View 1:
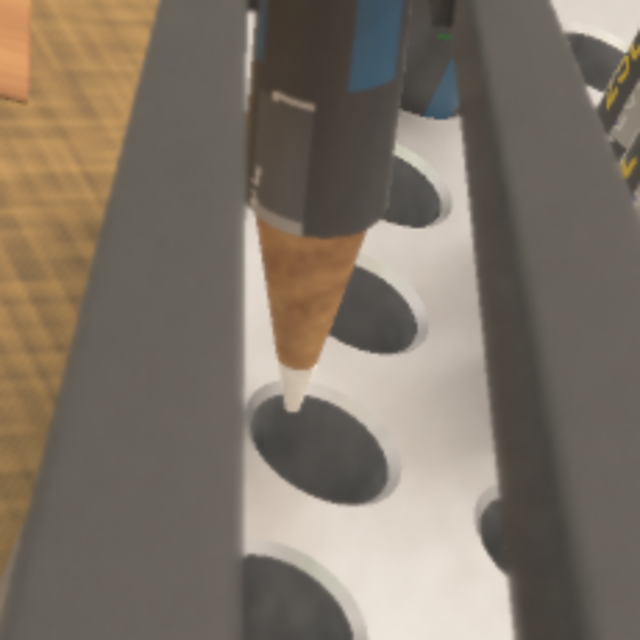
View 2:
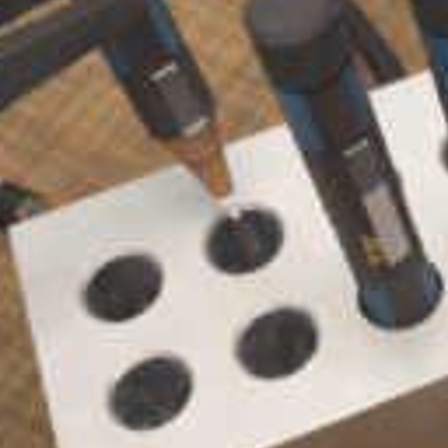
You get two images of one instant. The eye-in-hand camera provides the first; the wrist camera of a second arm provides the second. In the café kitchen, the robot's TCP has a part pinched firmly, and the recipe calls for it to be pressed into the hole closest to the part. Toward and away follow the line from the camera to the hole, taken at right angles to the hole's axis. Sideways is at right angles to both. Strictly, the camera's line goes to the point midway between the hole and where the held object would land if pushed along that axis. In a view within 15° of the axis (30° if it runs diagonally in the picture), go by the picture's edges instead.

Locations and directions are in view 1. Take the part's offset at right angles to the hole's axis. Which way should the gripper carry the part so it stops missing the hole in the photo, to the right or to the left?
It should carry it to the right.
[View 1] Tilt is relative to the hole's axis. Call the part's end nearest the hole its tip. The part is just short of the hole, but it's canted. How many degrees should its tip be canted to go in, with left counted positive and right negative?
+15°
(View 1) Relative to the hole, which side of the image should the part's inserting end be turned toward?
Left
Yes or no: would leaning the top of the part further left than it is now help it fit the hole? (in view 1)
no
